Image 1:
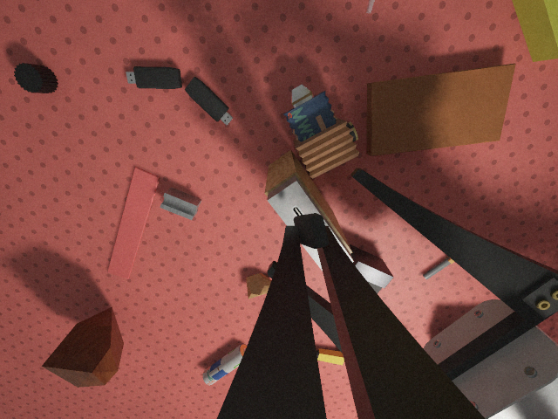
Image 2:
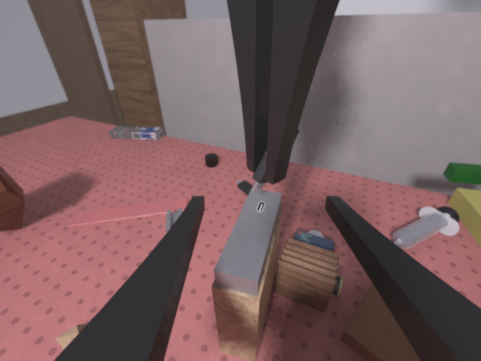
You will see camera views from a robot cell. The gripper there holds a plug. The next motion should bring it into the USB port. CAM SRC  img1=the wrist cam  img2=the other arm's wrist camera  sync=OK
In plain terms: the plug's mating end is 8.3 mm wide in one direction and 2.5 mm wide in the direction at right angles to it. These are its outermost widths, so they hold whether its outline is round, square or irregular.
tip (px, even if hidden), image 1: (298, 229)
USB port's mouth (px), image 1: (298, 213)
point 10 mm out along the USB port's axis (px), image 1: (299, 220)
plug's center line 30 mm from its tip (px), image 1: (313, 230)
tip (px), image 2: (256, 190)
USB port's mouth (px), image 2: (260, 206)
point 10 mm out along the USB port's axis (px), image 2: (261, 193)
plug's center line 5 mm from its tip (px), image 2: (260, 183)
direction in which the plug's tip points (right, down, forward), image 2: [-0.43, 0.83, 0.36]
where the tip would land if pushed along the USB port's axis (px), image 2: (255, 208)
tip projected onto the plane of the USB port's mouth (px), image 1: (297, 218)

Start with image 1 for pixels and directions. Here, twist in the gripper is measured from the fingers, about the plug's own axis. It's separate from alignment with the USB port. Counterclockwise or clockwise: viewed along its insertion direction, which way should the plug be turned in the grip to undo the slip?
It should be turned clockwise in the grip.

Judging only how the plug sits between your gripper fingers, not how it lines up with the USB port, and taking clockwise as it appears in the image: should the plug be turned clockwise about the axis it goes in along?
Yes

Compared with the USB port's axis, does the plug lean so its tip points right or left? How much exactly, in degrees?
left, 11.9°

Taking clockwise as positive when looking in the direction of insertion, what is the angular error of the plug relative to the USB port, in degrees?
24.9°

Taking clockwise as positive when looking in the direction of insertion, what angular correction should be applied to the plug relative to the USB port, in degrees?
-24.9°

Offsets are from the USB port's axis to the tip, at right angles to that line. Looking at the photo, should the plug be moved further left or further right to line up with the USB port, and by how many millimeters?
Further right, 1.3 mm

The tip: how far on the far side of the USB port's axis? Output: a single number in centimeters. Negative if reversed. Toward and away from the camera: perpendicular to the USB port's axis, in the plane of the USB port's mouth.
0.35

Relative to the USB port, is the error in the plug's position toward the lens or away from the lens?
Away from the lens

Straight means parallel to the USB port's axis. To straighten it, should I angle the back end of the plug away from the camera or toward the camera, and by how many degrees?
Away from the camera, 25.0 degrees

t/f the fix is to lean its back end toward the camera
false

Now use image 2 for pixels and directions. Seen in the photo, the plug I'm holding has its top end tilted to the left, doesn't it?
No

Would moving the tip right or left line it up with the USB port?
right

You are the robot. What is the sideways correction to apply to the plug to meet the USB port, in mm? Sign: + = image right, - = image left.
+3.2 mm
